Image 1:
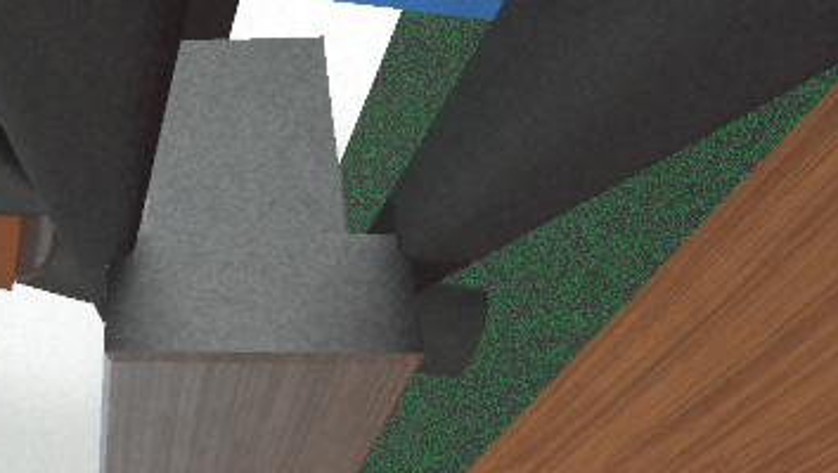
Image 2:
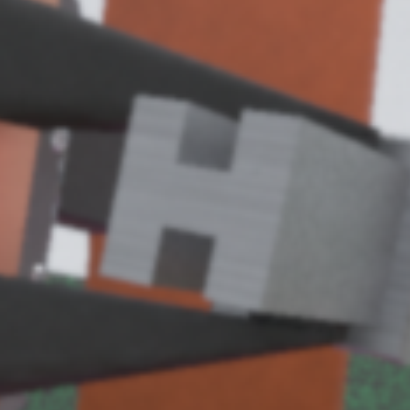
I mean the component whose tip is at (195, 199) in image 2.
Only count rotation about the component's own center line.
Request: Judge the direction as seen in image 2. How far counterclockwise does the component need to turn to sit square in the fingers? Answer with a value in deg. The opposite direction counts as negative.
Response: 3
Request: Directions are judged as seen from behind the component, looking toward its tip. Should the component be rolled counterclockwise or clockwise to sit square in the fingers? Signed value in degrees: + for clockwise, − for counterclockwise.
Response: 3
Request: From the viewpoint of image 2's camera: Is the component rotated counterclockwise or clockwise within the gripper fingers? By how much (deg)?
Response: 3 deg clockwise
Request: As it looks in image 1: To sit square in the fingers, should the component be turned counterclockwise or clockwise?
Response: Clockwise
